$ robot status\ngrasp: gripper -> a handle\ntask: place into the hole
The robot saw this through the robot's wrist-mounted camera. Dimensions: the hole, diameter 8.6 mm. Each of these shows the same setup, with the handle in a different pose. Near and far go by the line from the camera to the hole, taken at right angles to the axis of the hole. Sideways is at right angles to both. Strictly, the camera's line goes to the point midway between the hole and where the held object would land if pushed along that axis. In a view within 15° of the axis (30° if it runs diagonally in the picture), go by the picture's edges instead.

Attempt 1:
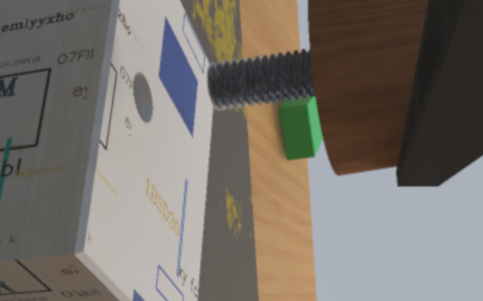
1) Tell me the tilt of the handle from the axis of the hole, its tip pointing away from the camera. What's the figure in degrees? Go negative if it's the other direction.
0
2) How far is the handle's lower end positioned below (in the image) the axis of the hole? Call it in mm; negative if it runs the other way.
0
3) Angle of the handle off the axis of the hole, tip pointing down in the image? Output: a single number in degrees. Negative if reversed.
0
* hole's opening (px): (143, 97)
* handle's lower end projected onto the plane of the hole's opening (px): (143, 97)

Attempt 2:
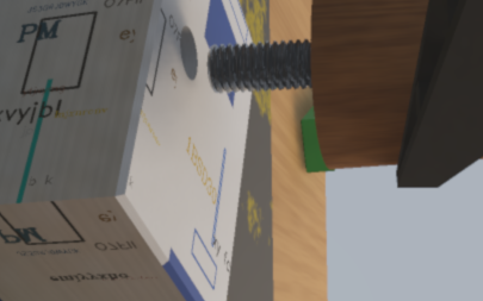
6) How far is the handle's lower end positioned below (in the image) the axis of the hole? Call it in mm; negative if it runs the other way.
3
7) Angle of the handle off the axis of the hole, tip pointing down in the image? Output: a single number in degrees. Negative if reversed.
-3
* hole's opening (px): (189, 53)
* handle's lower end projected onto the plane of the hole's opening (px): (196, 71)

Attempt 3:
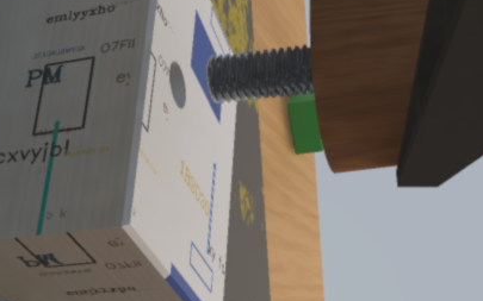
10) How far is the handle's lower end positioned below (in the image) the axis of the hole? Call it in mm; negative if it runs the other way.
0
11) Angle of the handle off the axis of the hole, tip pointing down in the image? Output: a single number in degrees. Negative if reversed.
-2
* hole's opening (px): (178, 85)
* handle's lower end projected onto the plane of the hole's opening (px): (156, 88)

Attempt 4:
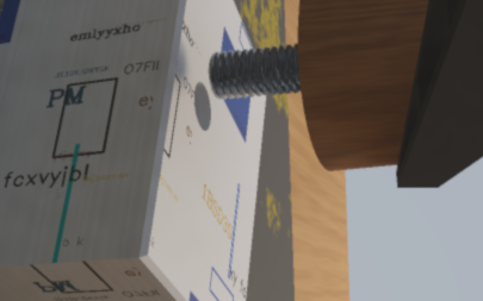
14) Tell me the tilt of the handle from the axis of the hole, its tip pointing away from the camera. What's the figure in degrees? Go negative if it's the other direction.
4
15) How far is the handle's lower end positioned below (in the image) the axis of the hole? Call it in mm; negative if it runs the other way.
-5
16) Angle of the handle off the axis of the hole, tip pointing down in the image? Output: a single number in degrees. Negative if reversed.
-2
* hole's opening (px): (202, 106)
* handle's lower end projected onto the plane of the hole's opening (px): (191, 79)

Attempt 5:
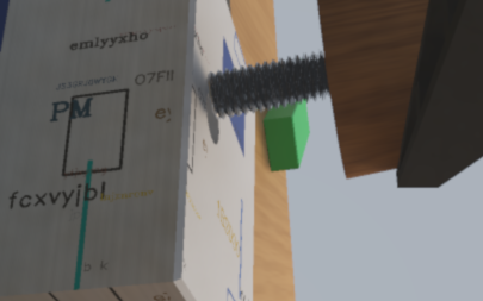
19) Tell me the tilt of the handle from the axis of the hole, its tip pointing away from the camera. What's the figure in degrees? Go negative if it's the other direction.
-2
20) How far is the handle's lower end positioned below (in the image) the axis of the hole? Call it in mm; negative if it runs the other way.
-4
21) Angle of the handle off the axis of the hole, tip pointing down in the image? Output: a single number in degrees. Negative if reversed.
3
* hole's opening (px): (212, 118)
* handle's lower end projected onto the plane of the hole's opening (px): (205, 97)
